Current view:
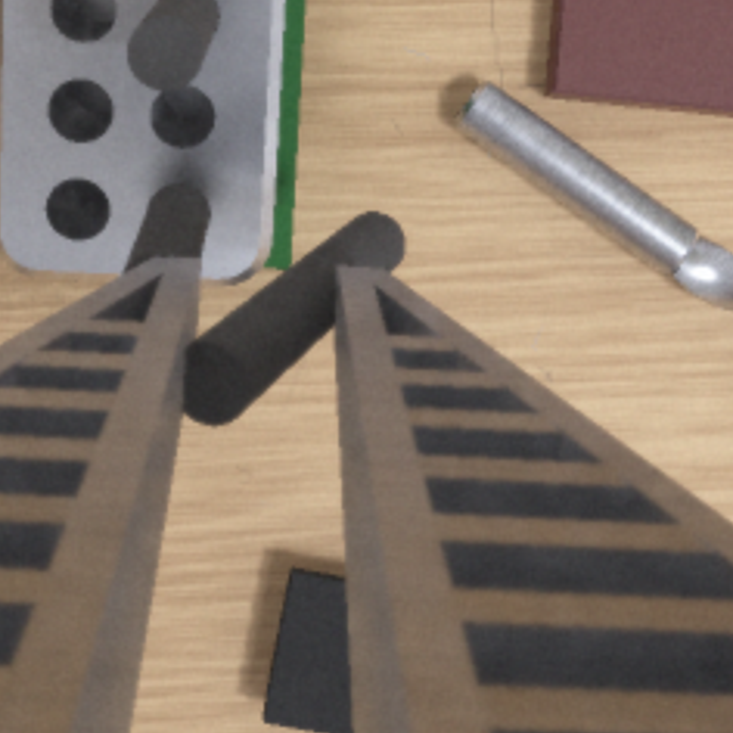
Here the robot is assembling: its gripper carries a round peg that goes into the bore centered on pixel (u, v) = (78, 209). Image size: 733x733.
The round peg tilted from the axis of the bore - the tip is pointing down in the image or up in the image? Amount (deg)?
down, 1°

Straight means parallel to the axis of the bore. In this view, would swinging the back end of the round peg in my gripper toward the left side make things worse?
Yes

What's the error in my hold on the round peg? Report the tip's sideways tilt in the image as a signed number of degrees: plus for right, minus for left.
19°

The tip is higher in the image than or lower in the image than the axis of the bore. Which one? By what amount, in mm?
lower, 2.1 mm

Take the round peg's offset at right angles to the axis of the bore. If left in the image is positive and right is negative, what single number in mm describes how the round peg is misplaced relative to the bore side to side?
-36.3 mm
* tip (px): (374, 243)
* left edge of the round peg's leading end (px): (343, 240)
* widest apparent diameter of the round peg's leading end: 65 px
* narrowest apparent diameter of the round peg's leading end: 60 px
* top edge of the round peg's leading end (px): (375, 211)
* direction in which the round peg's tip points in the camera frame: [0.30, -0.17, 0.94]
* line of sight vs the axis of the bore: 16°
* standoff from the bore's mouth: 9.3 mm
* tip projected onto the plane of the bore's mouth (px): (370, 223)
